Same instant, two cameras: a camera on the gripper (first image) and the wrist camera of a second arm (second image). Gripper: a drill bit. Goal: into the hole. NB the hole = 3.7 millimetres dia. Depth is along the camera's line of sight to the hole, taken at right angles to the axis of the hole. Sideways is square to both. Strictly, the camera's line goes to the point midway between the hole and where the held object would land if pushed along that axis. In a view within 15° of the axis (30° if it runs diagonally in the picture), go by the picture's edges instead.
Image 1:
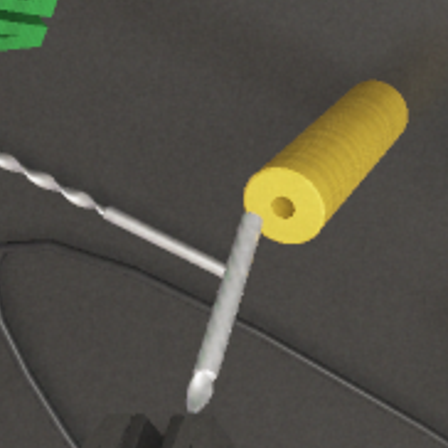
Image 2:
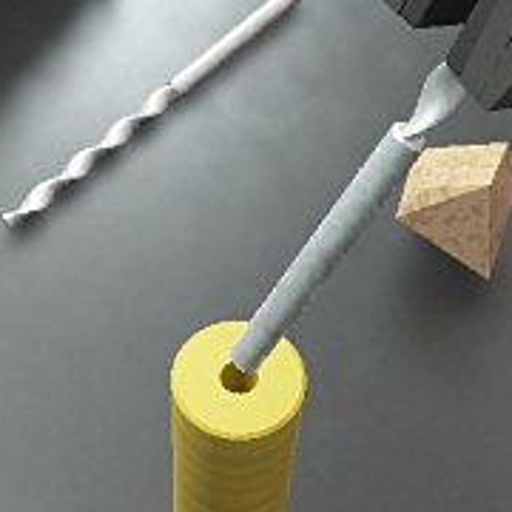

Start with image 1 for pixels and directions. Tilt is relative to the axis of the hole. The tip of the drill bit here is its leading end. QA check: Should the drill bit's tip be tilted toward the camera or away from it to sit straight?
The tip should be tilted 23° away from the camera.

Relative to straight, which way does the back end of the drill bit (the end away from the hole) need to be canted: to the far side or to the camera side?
Camera side

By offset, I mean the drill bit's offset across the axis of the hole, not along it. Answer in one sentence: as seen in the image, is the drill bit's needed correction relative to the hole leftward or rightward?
Its needed correction is rightward.

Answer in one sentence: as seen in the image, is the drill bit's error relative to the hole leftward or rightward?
Its error is leftward.

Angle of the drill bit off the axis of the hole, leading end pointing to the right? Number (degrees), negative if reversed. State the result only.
-22

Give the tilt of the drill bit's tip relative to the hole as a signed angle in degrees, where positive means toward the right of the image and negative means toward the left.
-22°
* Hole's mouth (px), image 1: (283,207)
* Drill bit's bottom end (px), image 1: (253,217)
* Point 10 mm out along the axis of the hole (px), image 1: (258,232)
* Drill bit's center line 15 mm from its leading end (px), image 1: (227,303)
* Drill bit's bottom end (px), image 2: (243,361)
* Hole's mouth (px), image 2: (239,377)
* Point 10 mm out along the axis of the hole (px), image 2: (242,321)
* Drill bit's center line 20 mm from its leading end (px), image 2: (364,198)
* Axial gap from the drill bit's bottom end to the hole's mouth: 6.7 mm
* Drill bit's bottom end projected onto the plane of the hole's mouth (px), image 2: (240,397)
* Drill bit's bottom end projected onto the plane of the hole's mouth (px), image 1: (270,200)
